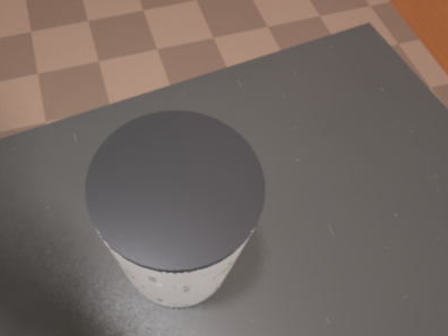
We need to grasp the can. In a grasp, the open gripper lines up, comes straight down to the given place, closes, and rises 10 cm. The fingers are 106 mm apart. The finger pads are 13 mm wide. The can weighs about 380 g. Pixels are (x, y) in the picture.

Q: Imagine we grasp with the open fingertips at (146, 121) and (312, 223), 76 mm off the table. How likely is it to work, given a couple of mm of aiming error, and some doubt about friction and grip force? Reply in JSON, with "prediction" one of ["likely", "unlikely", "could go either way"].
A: {"prediction": "unlikely"}
